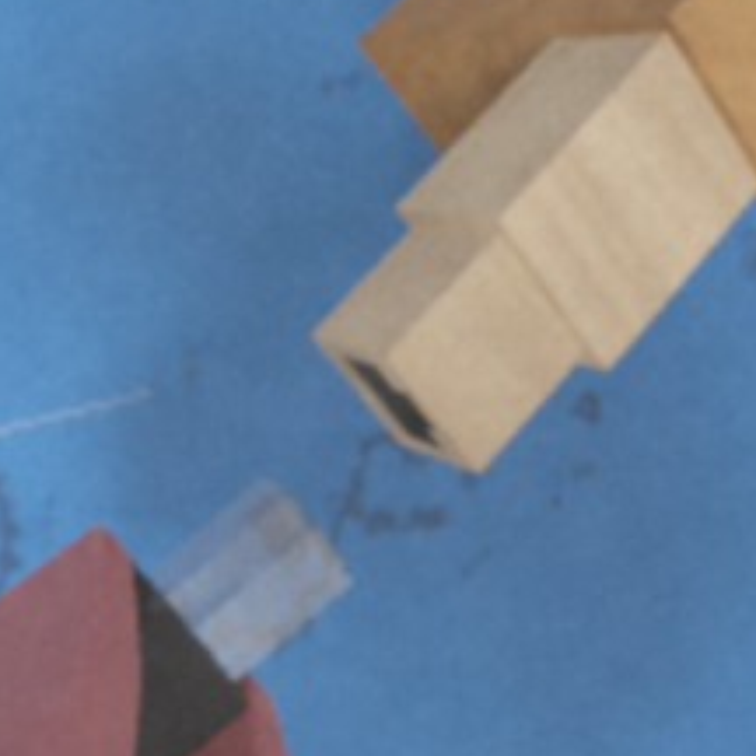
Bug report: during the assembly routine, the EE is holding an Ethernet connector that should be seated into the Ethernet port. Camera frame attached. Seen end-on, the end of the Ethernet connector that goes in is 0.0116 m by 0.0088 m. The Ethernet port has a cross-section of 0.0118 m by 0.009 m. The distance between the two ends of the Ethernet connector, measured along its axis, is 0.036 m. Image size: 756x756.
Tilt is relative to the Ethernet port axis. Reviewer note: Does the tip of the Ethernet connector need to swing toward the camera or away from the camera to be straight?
The tip needs to swing 3° away from the camera.
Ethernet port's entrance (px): (393, 402)
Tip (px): (309, 528)
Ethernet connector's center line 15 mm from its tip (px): (188, 628)
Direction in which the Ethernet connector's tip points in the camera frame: [0.77, -0.63, 0.02]
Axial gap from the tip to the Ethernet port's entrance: 13.9 mm
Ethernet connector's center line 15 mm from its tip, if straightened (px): (201, 641)
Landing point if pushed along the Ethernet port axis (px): (405, 424)
